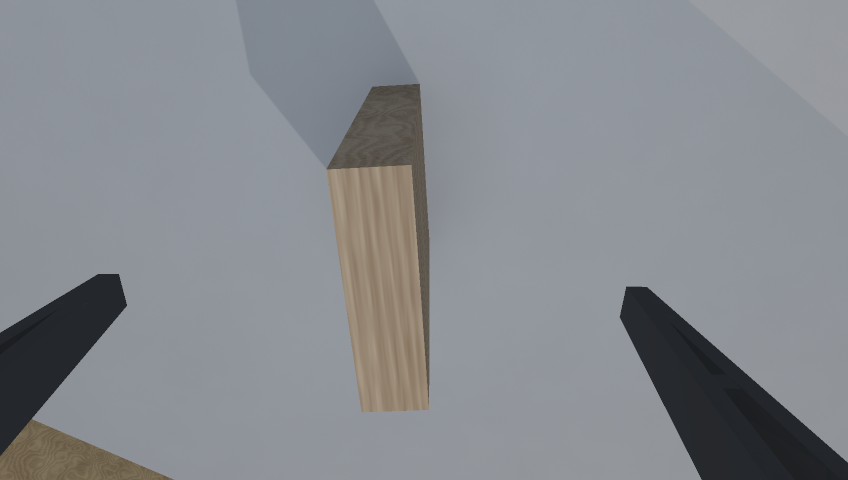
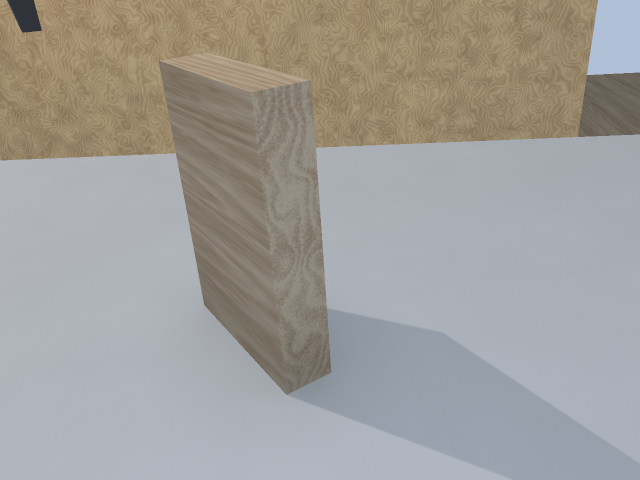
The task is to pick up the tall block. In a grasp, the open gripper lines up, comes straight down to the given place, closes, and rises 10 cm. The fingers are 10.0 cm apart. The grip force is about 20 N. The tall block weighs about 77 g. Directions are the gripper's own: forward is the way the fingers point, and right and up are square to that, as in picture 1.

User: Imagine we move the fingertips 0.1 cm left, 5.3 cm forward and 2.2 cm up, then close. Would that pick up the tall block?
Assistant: Yes
